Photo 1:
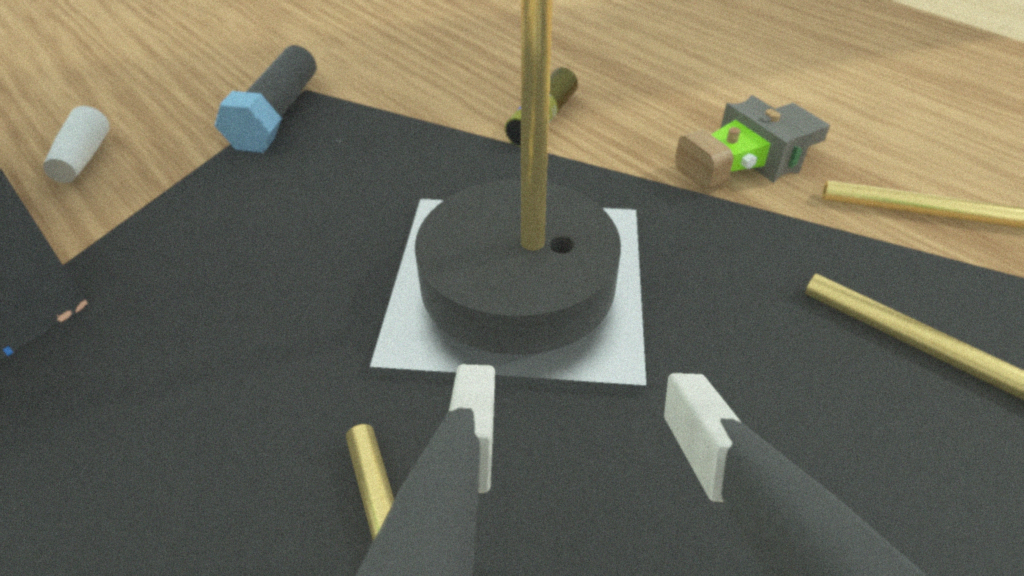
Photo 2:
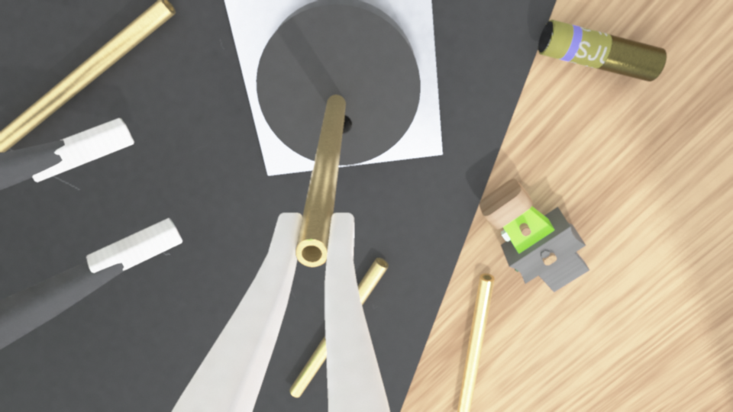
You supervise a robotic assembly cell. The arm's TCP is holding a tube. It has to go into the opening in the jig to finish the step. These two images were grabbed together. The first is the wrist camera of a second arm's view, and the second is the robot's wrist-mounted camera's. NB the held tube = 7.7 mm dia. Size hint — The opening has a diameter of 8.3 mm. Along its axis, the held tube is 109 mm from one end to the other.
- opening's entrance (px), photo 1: x=561, y=244
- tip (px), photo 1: x=532, y=242
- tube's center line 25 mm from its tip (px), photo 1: x=533, y=178
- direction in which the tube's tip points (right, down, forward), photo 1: [0.01, 0.71, 0.71]
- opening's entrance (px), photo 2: x=341, y=124
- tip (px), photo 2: x=336, y=103
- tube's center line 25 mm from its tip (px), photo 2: x=332, y=125
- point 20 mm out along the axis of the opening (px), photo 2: x=339, y=142
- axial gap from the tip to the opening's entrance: 0.9 mm
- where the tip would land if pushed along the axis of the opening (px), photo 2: x=336, y=103
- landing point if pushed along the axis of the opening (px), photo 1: x=532, y=244
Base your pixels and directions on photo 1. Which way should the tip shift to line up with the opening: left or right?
right
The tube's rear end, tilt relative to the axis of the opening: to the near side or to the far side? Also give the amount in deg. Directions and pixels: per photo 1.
0°
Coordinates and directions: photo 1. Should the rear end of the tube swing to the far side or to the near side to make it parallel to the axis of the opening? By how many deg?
0°
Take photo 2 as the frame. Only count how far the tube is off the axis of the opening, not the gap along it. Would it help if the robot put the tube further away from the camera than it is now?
Yes
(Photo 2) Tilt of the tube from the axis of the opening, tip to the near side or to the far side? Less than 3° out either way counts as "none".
none
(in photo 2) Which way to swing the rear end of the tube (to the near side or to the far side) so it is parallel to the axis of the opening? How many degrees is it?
0°
